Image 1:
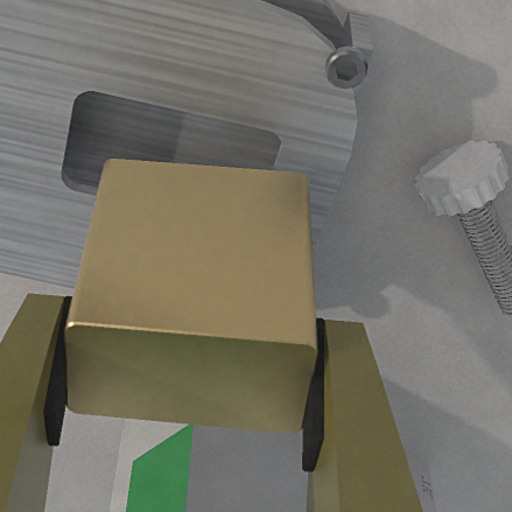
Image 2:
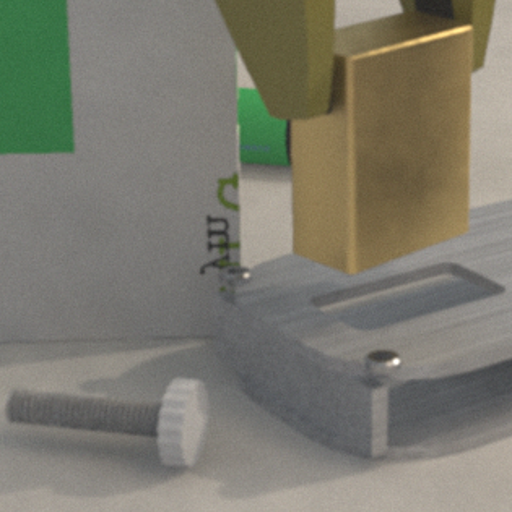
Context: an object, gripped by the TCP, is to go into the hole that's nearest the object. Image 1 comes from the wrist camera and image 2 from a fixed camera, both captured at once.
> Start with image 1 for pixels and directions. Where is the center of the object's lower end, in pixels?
(202, 209)
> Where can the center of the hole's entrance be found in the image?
(168, 162)
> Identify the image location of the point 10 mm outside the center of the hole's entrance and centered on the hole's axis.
(163, 196)
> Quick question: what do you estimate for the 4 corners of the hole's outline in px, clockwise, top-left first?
(76, 87), (286, 134), (254, 231), (58, 187)
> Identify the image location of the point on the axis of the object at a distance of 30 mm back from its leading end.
(190, 339)
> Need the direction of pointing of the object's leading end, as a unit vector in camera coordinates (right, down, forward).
[0.12, -0.65, 0.75]
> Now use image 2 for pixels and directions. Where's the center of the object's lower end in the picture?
(382, 241)
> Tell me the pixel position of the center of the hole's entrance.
(408, 295)
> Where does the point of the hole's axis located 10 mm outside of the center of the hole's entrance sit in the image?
(408, 242)
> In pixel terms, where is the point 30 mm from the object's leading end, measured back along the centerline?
(382, 77)
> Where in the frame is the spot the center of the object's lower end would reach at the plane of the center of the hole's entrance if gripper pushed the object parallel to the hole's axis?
(382, 303)
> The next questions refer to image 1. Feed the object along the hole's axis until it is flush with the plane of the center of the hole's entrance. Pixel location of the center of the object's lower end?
(206, 168)
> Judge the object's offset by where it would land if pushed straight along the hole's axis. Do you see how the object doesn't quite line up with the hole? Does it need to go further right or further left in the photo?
It needs to go further left.
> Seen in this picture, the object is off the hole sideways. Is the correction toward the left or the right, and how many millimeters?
Toward the left, 6 mm
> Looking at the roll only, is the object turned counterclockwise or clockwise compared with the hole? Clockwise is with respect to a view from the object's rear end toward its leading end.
Counterclockwise
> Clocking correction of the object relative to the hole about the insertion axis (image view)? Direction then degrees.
CW 10 deg
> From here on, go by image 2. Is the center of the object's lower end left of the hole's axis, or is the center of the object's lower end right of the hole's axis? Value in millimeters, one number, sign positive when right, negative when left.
-5
